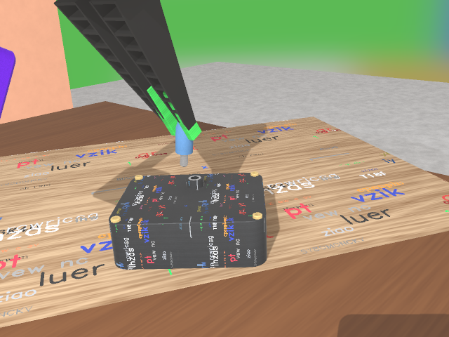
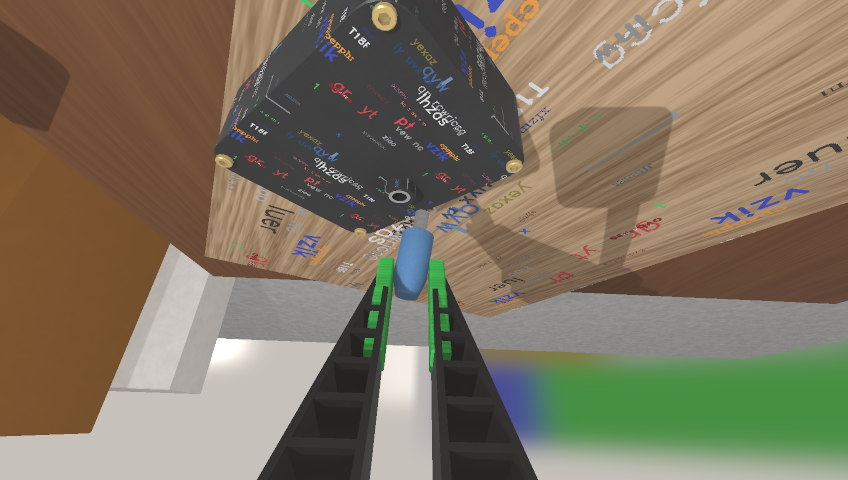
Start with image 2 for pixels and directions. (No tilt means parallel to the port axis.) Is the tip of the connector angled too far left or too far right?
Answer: Too far right
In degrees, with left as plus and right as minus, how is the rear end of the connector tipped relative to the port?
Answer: +8°
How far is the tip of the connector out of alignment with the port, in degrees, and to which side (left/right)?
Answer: 8 degrees, right
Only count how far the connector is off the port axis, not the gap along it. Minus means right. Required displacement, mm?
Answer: 9.7 mm
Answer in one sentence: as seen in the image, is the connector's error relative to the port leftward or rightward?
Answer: Its error is rightward.
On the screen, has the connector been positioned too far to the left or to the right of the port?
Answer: It has been positioned too far to the right.
